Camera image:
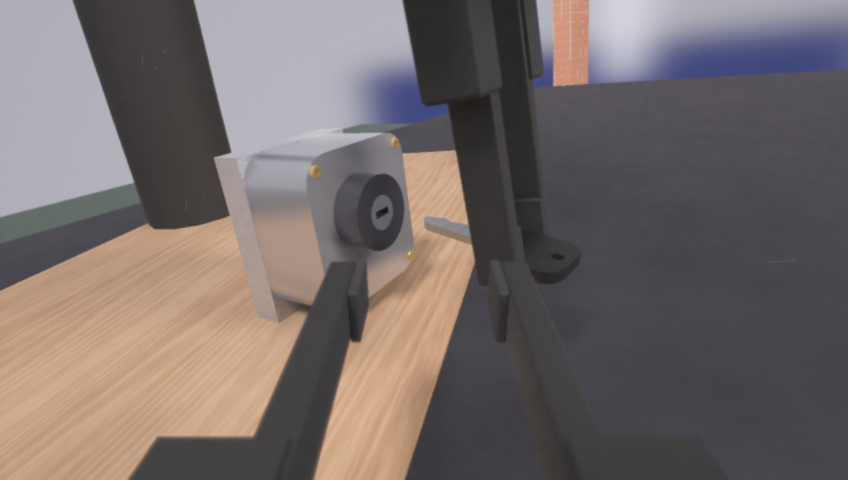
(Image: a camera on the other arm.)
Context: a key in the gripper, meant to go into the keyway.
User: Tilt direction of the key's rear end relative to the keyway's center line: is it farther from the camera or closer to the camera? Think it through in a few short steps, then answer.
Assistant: If it were straight, the key would be seen about 59° from end-on
It's seen about 55° from end-on
Its rear end leans 59 - 55 = 4° closer to the camera, so its tip points farther from the camera
Answer: closer
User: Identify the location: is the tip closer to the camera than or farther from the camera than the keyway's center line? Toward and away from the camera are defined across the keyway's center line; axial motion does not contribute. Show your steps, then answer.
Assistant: Tip at (426, 220), keyway at (382, 212)
Gap along the axis ≈ 22.8 mm
Pushed straight in, it lands at (376, 215)
Its miss has a component of 5.4 px closer to the camera
Scale that way ≈ 1.54 px/mm
Offset = 5.4 / 1.54 = 3.5 mm
Answer: closer
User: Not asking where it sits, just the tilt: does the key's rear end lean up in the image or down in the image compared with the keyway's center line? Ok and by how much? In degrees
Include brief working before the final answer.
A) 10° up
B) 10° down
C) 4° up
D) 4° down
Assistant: Tip at (426, 220)
50 mm back along its center line: (554, 261)
If it were straight, that would be at (563, 234)
The difference has a component of 27.7 px down in the image
At about 3.24 px/mm, that's 27.7 / 3.24 = 8.5 mm
Its rear end leans asin(8.5 / 50) = 10° that way, so its tip points up in the image
Answer: B
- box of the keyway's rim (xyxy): [375, 205, 388, 219]
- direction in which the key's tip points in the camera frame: [-0.79, -0.27, 0.56]
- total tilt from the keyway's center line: 11°
